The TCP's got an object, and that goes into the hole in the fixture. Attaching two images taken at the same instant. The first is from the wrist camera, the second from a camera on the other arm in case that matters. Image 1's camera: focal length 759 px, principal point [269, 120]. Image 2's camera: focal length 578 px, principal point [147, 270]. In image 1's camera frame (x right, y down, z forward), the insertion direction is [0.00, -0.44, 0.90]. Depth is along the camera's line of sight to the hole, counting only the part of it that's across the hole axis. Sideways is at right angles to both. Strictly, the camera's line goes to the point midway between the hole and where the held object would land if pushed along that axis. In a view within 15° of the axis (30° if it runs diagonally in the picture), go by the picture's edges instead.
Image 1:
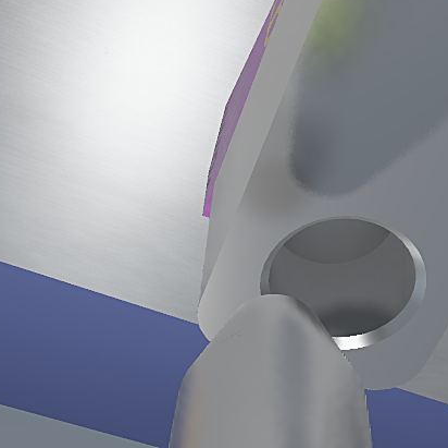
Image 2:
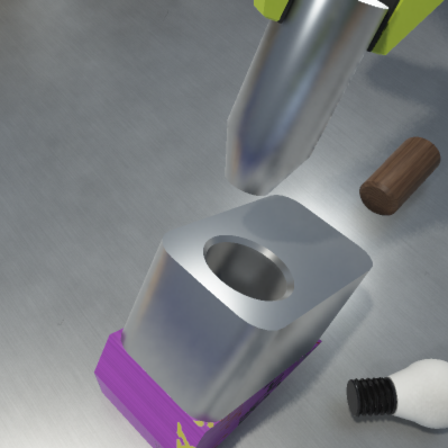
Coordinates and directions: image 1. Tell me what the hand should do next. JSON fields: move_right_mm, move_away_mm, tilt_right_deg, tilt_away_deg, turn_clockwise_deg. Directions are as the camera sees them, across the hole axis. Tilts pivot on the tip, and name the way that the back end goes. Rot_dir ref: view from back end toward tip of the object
{"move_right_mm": 14.8, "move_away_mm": 10.7, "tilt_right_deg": 1, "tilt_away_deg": 2, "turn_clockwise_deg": 0}

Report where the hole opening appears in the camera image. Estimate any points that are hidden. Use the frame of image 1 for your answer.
[343, 286]

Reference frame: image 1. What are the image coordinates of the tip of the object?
[274, 332]

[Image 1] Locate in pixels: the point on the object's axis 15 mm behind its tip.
[272, 390]

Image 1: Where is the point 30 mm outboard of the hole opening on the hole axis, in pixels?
[356, 386]

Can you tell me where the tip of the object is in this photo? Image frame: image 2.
[247, 182]

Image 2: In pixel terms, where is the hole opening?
[249, 266]

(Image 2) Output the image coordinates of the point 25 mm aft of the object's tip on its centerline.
[276, 121]

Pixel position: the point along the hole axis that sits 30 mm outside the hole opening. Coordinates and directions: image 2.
[285, 202]

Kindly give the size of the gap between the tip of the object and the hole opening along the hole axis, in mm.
26

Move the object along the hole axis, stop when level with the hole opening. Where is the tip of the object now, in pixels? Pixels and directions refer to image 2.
[220, 236]

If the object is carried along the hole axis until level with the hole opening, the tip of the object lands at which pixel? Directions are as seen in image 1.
[273, 251]

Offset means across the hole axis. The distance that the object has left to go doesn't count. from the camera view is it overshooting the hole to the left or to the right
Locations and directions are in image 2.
to the left

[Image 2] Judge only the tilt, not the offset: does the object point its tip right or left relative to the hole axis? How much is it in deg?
1.4° right

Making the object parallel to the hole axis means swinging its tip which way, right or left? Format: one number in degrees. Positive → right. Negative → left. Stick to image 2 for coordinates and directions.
-1.4
